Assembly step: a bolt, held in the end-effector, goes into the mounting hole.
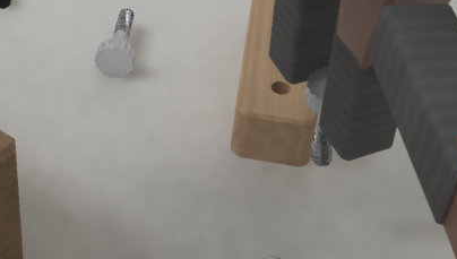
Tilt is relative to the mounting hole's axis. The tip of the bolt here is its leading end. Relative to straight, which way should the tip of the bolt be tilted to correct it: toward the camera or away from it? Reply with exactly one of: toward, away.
toward
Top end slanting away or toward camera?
toward
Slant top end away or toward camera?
away
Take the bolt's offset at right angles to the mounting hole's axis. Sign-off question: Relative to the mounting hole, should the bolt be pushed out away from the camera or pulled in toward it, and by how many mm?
Out away from the camera, 23.9 mm
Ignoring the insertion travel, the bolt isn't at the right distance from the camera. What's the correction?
Move it farther from the camera.
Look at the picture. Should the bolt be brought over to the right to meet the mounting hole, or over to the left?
left
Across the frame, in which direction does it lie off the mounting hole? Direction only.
right
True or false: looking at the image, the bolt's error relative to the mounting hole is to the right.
True
